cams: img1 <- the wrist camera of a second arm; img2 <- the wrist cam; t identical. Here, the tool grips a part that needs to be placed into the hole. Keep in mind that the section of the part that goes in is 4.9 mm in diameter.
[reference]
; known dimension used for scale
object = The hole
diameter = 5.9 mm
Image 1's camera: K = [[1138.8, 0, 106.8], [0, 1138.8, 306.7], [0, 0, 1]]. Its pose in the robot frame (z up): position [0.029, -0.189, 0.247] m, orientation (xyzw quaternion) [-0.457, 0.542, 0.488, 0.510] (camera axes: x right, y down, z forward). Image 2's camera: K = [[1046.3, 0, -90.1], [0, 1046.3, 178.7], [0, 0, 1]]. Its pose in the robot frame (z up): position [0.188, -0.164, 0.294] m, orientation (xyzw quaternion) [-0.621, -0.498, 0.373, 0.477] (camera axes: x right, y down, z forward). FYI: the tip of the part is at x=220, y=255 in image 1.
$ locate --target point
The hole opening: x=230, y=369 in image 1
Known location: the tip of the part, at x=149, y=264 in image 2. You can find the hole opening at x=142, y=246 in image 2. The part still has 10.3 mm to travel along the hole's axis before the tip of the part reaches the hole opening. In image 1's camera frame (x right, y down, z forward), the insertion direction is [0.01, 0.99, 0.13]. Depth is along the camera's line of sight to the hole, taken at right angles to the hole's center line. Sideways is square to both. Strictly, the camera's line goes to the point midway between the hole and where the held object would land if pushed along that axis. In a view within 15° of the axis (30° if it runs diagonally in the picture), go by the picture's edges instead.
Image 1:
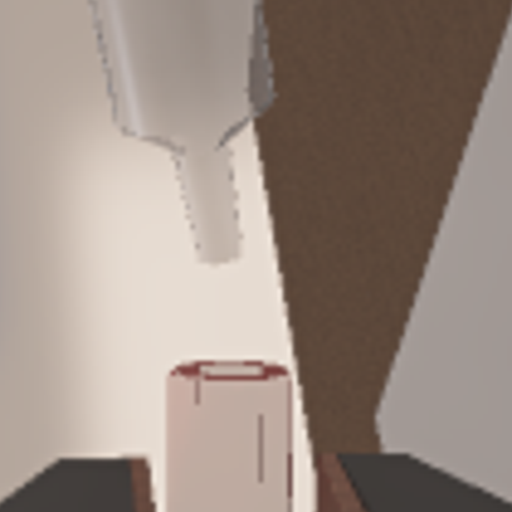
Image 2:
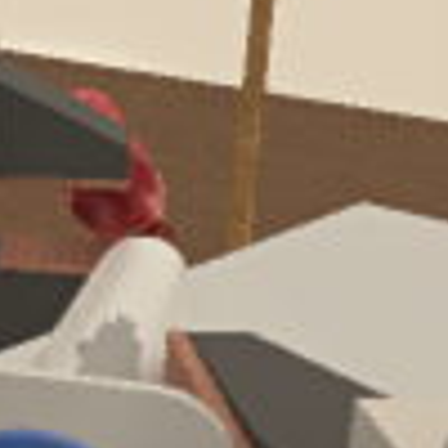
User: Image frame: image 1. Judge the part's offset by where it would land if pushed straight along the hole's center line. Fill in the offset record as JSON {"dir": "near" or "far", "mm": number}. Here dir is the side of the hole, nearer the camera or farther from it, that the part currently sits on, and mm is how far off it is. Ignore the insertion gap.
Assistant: {"dir": "near", "mm": 1.2}
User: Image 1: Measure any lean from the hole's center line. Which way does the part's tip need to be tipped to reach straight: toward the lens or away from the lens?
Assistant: Toward the lens, by 18°.
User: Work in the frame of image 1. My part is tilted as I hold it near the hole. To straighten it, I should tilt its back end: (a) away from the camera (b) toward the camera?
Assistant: a
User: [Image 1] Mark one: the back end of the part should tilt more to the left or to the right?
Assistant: right
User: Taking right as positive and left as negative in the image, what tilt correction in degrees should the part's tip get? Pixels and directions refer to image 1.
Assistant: -9°
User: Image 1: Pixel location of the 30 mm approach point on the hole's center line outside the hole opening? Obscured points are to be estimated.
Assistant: x=232, y=25
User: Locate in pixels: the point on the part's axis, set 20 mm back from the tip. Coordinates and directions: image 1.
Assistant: x=179, y=27
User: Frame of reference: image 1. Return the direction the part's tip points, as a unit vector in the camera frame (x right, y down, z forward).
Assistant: [0.20, 0.89, 0.41]
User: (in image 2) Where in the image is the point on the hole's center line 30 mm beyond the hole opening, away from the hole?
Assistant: x=184, y=326
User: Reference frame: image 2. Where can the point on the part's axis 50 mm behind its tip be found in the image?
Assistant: x=115, y=344
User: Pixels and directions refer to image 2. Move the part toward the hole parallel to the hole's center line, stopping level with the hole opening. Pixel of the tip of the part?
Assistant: x=136, y=239
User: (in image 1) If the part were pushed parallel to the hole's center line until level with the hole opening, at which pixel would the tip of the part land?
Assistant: x=219, y=372
